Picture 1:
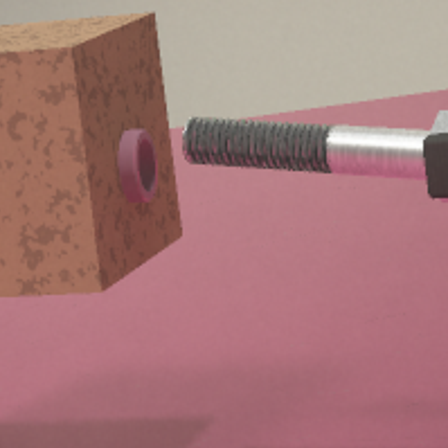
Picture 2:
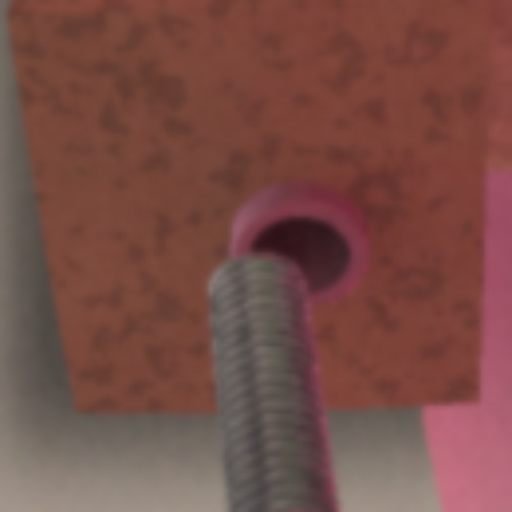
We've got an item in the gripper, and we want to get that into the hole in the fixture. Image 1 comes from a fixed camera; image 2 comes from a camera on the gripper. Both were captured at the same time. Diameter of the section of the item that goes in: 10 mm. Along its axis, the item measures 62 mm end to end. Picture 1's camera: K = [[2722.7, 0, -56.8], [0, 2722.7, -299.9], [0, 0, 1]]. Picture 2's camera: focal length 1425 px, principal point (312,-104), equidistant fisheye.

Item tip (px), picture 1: (191,139)
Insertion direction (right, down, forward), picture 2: [0.00, -0.40, 0.92]
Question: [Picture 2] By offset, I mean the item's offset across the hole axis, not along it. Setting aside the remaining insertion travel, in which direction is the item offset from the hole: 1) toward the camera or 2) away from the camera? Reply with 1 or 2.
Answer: 1
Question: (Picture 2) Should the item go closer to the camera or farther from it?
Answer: Farther
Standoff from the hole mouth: 8.9 mm
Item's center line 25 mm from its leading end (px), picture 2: (280,485)
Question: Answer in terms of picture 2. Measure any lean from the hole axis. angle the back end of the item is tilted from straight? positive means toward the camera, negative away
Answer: -7°
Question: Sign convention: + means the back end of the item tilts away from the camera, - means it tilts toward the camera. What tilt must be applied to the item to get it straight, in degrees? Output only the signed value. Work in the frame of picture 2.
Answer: -7
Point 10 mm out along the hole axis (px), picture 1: (193,162)
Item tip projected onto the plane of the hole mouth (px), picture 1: (149,142)
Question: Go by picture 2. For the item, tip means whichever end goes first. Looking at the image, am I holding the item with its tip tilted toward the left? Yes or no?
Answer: Yes
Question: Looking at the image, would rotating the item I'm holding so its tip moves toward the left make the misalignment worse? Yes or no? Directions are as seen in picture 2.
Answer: Yes
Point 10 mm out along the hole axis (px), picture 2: (299,317)
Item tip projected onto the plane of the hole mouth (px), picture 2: (259,232)
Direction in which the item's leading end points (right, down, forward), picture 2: [-0.11, -0.51, 0.86]
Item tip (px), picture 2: (257,285)
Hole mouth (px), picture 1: (146,165)
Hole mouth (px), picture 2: (300,257)
